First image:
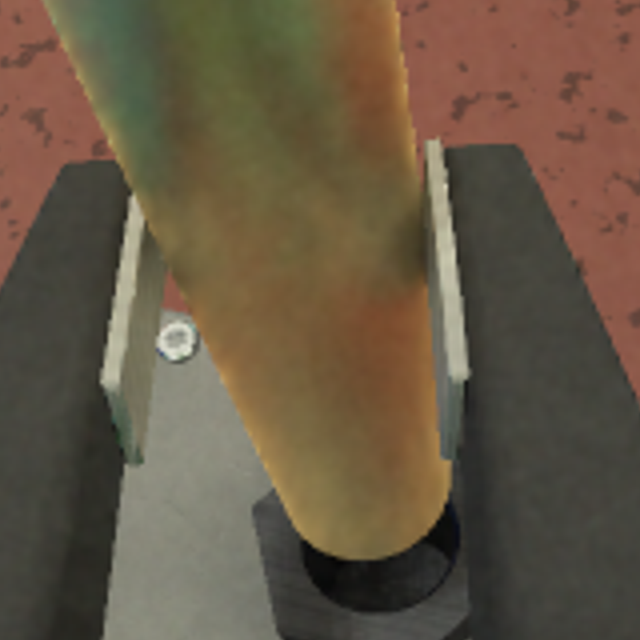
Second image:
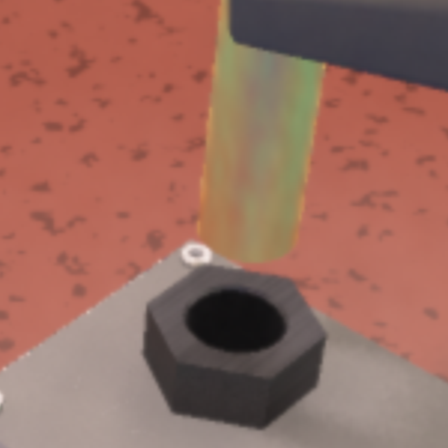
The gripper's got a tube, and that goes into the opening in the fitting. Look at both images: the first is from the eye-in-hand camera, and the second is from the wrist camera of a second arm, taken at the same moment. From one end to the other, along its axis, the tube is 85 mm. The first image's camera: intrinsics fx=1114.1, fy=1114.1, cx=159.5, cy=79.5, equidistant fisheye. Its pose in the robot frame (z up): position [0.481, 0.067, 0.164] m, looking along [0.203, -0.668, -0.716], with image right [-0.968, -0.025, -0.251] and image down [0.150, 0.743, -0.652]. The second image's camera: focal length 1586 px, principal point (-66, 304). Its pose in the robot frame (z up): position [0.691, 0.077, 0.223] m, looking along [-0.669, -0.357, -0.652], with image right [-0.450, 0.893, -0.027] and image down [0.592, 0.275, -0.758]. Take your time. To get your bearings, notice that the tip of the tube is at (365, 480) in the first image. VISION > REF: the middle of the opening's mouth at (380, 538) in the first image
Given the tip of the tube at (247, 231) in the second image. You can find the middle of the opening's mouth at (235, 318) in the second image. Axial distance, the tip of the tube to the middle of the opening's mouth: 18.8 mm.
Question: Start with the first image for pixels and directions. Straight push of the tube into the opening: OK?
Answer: Yes. It's lined up and straight, so slide it straight in.
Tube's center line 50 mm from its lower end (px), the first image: (279, 179)
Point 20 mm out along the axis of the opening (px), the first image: (363, 476)
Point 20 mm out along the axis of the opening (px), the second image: (247, 225)
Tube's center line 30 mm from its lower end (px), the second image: (267, 74)
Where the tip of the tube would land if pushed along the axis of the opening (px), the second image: (236, 318)
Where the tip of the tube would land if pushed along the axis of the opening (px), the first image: (381, 538)
